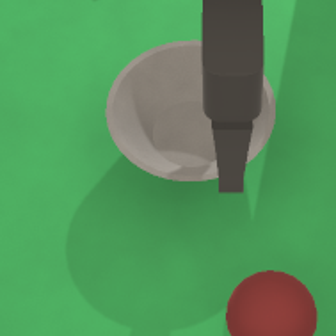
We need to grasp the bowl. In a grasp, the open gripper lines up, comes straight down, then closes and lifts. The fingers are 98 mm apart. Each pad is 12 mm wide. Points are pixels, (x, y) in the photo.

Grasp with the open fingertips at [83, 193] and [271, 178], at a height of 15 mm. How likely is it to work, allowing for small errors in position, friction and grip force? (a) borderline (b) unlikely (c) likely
b
